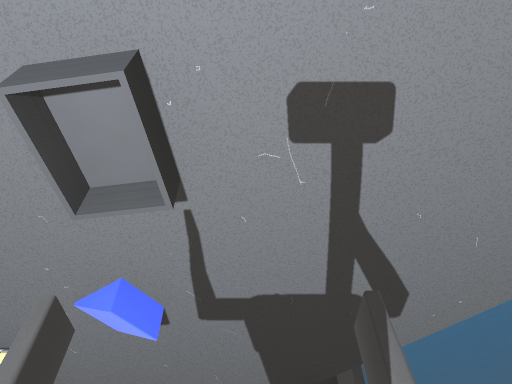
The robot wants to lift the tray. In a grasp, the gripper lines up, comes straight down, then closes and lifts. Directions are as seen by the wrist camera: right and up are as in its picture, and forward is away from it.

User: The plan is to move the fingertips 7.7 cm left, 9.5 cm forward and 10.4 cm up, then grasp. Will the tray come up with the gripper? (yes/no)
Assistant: yes

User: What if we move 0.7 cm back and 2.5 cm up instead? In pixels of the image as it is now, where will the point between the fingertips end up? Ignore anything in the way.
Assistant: [210, 239]

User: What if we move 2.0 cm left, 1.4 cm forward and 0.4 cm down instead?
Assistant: [162, 311]
